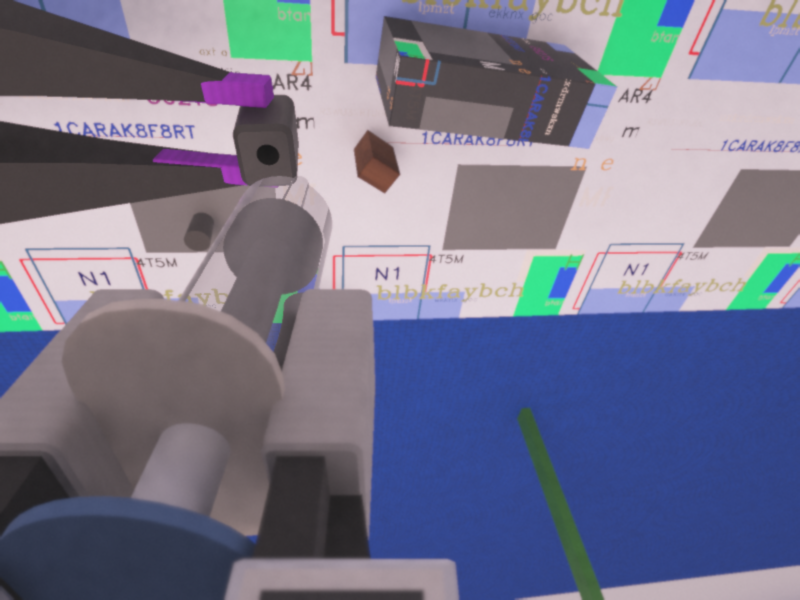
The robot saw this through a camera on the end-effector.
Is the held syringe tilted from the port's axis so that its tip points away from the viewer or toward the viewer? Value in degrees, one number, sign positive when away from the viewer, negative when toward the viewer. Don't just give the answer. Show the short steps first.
Tip at x=300, y=184
50 mm back along its center line: x=250, y=309
If it were straight, that would be at x=295, y=340
The difference has a component of 23.6 px toward the viewer
At about 4.28 px/mm, that's 23.6 / 4.28 = 5.5 mm
Its back end leans asin(5.5 / 50) = 6° that way, so its tip points away from the viewer
Answer: 6
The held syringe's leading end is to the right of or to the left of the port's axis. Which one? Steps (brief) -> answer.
Tip at x=300, y=184, port at x=267, y=155
Gap along the axis ≈ 16.4 mm
Pushed straight in, it lands at x=301, y=152
Its miss has a component of 33.1 px to the right
Scale that way ≈ 3.92 px/mm
Offset = 33.1 / 3.92 = 8.4 mm
Answer: Right
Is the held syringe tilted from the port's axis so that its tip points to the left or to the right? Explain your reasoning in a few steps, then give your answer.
Tip at x=300, y=184
50 mm back along its center line: x=250, y=309
If it were straight, that would be at x=295, y=340
The difference has a component of 47.5 px to the left
At about 6.4 px/mm, that's 47.5 / 6.4 = 7.4 mm
Its back end leans asin(7.4 / 50) = 9° that way, so its tip points to the right
Answer: Right
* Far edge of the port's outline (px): x=267, y=165
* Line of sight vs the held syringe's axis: 25°
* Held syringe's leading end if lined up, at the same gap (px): x=263, y=187
